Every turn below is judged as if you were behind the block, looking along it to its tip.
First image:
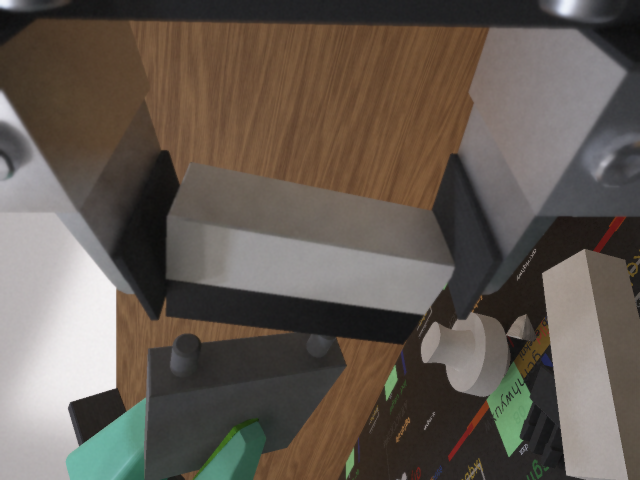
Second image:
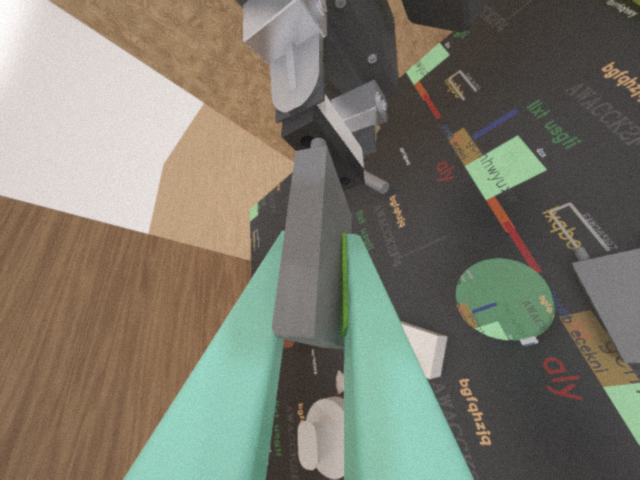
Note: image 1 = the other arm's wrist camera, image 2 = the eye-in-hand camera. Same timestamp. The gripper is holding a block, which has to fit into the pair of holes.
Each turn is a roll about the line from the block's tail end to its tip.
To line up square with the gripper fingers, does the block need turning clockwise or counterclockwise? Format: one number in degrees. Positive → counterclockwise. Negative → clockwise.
-18
